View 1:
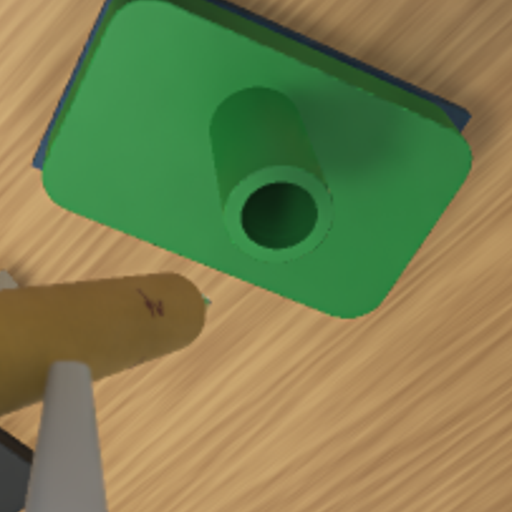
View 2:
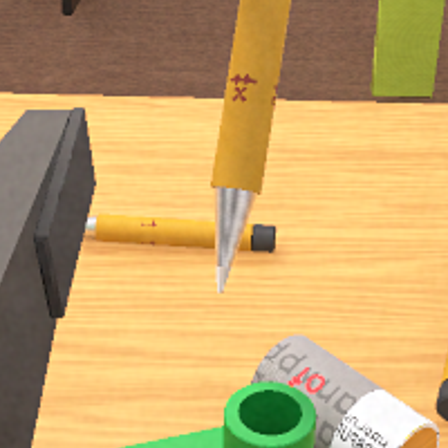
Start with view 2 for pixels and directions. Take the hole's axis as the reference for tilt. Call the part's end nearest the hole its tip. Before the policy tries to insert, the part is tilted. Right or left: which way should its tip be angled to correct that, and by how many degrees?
Right, 7 degrees
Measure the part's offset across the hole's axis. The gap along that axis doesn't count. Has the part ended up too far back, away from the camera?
Yes
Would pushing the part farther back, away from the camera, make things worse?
Yes
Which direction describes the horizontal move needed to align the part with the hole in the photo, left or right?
Right
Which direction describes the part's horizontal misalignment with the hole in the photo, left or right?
Left
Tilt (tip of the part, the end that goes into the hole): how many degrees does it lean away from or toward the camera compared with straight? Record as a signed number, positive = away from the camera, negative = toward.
-34°
